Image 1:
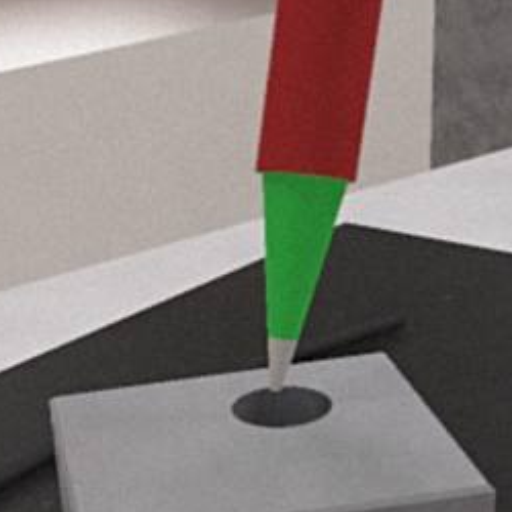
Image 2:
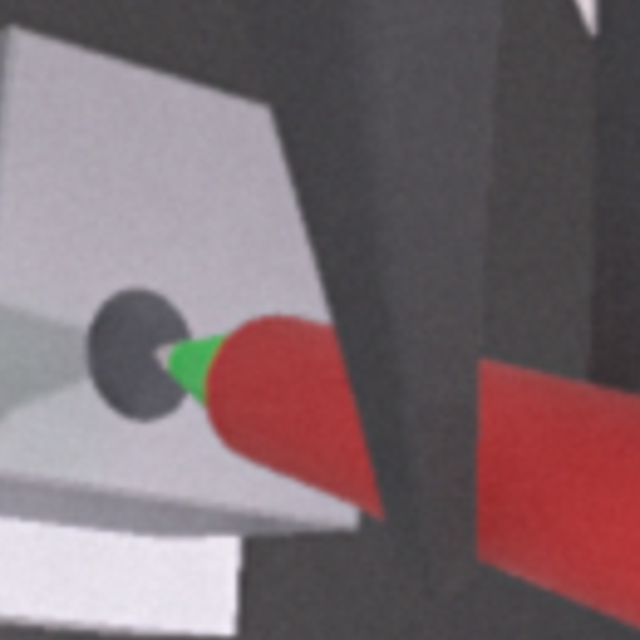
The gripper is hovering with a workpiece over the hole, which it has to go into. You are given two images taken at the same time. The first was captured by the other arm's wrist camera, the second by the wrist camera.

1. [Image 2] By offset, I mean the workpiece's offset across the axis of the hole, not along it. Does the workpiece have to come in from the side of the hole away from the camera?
Yes
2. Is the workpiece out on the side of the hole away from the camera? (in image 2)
Yes
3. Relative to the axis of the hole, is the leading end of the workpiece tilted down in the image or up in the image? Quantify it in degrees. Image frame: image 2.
Up, 10°
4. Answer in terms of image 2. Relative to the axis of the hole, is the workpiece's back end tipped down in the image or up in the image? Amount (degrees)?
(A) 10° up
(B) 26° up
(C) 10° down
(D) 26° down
C
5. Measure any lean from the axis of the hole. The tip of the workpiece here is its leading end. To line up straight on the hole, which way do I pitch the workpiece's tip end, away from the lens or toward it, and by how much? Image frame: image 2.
Toward the lens, 18°
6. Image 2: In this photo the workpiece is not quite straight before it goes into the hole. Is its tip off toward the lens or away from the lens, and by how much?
Away from the lens, 18°
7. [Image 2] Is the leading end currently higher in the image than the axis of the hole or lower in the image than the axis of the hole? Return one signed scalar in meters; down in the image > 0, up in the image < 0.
0.0003
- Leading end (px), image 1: (275, 390)
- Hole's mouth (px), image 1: (281, 406)
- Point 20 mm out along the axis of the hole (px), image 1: (278, 304)
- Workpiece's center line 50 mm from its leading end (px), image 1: (314, 109)
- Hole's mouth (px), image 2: (141, 355)
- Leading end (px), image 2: (161, 353)
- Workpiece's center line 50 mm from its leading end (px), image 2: (315, 403)
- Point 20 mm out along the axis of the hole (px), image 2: (230, 337)
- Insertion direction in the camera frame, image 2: [-0.69, 0.05, 0.72]
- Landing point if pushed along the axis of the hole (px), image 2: (147, 356)
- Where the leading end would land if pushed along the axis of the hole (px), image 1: (276, 407)
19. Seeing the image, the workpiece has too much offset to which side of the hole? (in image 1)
The left
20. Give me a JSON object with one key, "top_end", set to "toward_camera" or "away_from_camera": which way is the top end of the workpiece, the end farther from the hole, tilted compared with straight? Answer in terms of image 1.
{"top_end": "away_from_camera"}
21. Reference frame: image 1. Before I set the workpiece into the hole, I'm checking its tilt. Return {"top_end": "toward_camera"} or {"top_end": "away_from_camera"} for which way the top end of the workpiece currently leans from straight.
{"top_end": "away_from_camera"}
